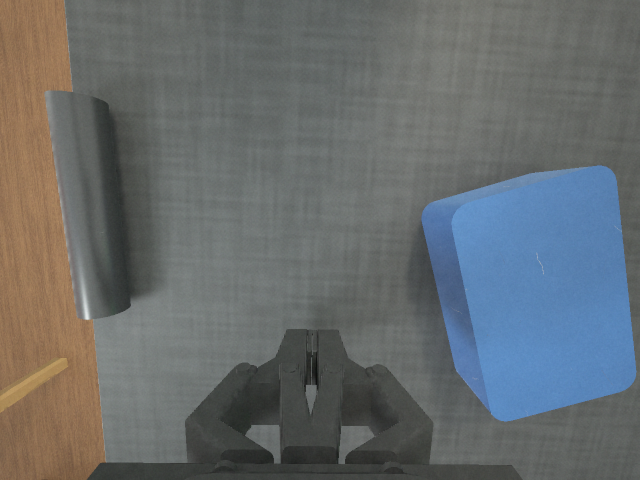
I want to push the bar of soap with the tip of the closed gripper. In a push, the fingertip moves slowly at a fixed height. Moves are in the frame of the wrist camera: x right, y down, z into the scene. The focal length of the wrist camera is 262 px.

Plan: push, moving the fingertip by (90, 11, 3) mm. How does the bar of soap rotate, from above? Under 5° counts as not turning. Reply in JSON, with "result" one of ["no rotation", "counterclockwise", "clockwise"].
{"result": "counterclockwise"}

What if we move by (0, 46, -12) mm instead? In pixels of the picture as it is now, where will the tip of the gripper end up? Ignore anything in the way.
(311, 470)

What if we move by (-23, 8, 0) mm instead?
(261, 363)

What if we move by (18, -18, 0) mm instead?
(351, 303)

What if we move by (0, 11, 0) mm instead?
(312, 369)
